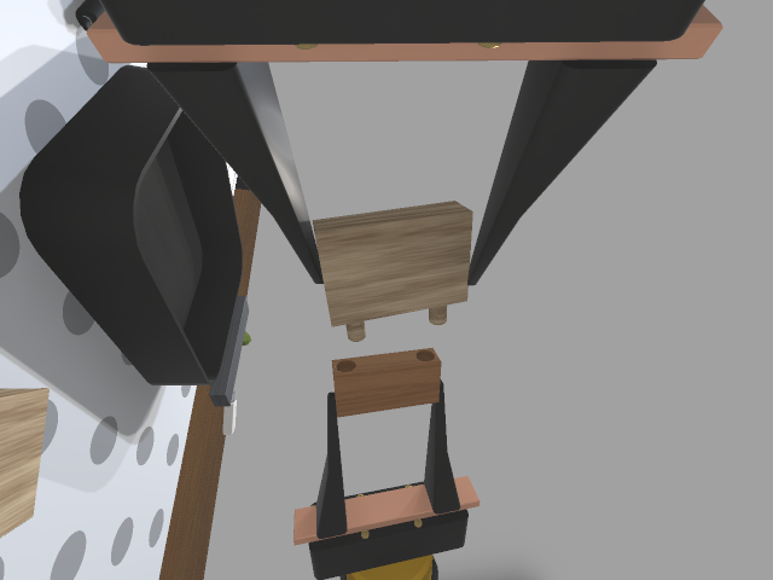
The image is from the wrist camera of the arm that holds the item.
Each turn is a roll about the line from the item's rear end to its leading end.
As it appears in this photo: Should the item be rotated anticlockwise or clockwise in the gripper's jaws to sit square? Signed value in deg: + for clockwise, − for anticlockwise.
15

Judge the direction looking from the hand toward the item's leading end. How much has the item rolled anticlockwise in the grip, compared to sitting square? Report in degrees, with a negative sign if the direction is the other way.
15

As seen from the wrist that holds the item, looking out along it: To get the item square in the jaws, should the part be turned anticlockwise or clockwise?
clockwise

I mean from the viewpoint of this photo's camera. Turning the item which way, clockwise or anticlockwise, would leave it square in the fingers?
clockwise
